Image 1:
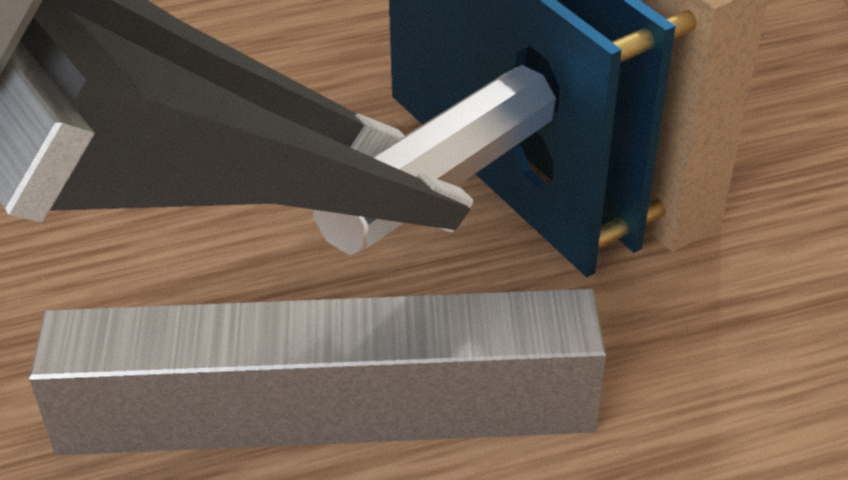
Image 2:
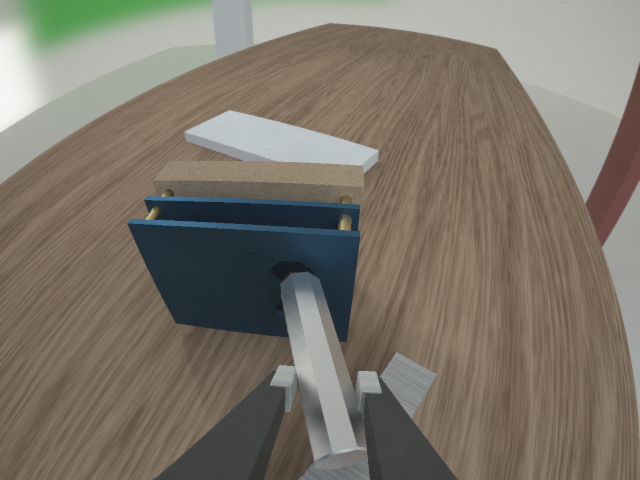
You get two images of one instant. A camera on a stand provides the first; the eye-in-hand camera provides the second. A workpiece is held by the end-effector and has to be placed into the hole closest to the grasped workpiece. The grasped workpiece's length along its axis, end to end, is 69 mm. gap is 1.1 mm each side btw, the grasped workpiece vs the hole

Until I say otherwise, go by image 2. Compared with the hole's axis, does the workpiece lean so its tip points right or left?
left

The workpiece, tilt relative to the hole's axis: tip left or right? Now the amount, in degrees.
left, 15.3°

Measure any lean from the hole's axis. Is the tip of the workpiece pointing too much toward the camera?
No

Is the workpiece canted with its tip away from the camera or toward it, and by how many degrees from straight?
Tip away from the camera, 10.0°

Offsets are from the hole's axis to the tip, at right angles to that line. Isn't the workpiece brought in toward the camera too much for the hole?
Yes

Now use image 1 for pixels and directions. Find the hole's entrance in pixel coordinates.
[536, 81]

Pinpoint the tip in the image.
[529, 95]

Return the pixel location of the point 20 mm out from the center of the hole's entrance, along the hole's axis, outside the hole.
[470, 110]

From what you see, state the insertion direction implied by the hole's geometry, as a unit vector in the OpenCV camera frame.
[0.83, -0.40, 0.39]

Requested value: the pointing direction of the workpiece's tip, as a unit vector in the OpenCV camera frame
[0.63, -0.45, 0.63]

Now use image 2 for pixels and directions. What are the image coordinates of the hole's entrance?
[292, 276]

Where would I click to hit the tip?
[299, 286]

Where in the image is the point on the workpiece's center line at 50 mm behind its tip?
[328, 401]

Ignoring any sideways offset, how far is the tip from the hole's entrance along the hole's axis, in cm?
0.52 cm

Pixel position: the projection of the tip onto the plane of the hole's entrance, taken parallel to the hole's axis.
[301, 276]

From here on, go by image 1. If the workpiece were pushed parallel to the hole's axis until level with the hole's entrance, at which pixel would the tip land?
[546, 88]
